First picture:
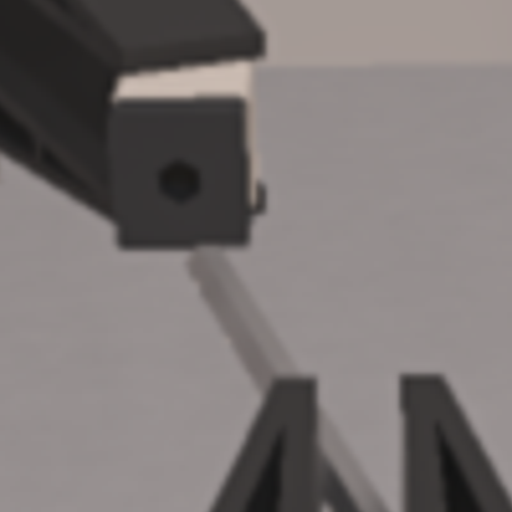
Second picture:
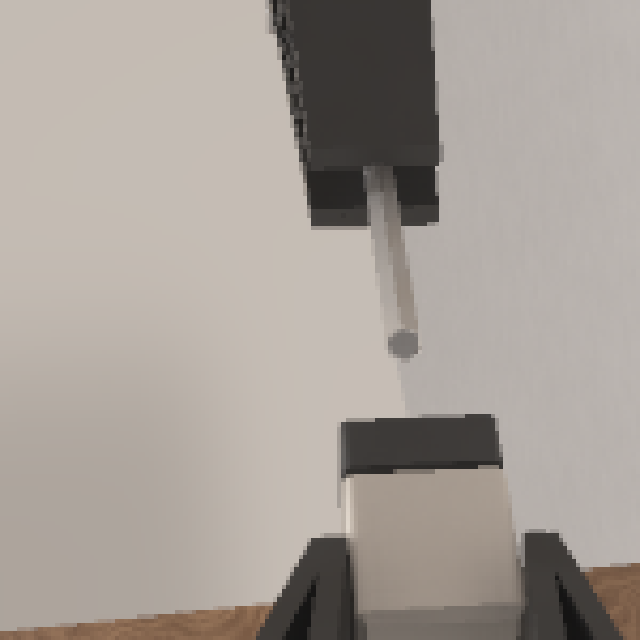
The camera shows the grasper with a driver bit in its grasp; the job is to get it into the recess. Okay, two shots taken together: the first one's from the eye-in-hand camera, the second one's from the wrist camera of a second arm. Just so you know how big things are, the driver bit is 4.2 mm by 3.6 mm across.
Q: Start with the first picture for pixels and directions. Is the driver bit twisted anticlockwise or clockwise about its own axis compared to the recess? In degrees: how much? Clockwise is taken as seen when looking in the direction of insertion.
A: Hard to tell from this view: somewhere between 15° anticlockwise and 44° anticlockwise. A closer look or another angle would help.
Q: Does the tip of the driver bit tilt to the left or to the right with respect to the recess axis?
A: left
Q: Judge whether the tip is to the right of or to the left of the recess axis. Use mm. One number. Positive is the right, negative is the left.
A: 4
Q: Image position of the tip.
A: x=206, y=263
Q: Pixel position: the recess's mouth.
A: x=179, y=182
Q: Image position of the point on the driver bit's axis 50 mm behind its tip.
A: x=349, y=497
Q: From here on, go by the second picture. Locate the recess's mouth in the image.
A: x=416, y=471
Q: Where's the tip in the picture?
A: x=403, y=344
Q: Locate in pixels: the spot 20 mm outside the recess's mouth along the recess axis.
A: x=399, y=331
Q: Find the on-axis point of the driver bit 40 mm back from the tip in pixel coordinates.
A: x=382, y=199
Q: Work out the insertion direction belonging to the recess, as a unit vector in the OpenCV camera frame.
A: [0.11, 0.77, -0.63]
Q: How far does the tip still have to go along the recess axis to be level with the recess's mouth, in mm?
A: 22 mm
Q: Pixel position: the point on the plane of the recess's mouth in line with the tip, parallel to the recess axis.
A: x=423, y=499
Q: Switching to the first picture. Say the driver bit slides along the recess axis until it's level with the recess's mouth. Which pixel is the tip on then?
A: x=218, y=188
